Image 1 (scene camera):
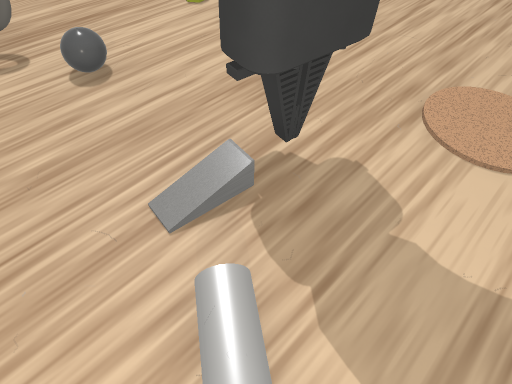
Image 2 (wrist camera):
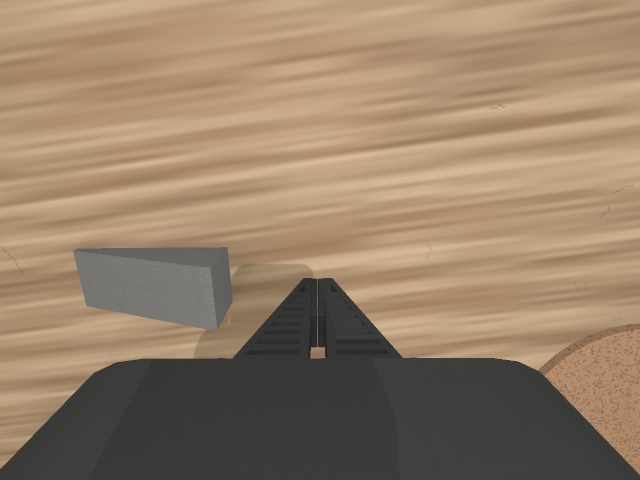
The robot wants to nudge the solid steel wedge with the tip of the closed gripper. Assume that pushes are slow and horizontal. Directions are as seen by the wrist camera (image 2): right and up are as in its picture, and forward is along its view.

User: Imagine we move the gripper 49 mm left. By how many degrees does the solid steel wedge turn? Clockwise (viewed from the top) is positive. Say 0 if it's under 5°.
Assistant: 0

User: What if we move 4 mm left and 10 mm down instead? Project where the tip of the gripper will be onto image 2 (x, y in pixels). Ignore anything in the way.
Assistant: (307, 317)

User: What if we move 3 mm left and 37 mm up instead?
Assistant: (310, 194)

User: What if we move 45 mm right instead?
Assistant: (434, 291)

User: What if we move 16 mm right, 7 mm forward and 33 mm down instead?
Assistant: (358, 370)
